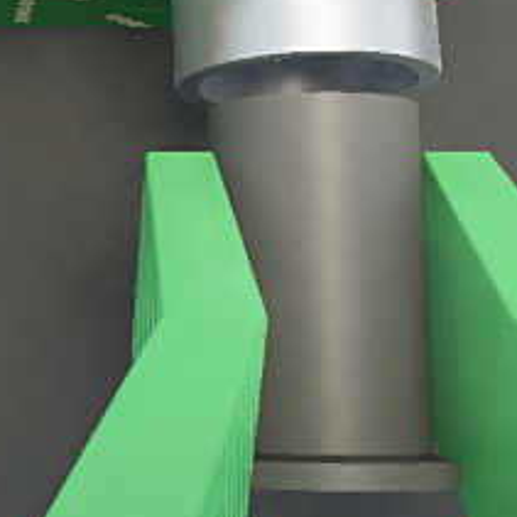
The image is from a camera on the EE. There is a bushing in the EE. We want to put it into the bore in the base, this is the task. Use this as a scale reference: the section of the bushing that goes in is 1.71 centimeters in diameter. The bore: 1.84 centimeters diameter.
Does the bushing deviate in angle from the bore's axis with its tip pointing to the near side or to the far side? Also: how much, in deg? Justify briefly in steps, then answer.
If it were straight, the bushing would be seen about 77° from end-on
It's seen about 82° from end-on
Its rear end leans 82 - 77 = 5° to the far side, so its tip points to the near side
Final answer: near side, 5°
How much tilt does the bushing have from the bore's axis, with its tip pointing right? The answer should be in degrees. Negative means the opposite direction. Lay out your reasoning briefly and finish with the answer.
Tip at (311, 107)
30 mm back along its center line: (325, 475)
If it were straight, that would be at (336, 475)
The difference has a component of 11.2 px left
At about 12.84 px/mm, that's 11.2 / 12.84 = 0.9 mm
Its rear end leans asin(0.9 / 30) = 2° that way, so its tip points right
Final answer: +2
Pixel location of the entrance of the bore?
(306, 84)
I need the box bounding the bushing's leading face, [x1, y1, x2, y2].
[208, 92, 417, 121]
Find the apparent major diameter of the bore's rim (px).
222 px
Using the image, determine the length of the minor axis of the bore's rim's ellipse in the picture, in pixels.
53 px
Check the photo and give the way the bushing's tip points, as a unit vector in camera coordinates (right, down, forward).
[0.01, -0.98, 0.18]
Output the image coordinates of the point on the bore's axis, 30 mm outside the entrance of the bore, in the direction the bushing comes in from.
(330, 447)
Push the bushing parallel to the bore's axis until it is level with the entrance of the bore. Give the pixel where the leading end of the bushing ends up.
(310, 81)
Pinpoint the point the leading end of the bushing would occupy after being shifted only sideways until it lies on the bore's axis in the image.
(308, 110)
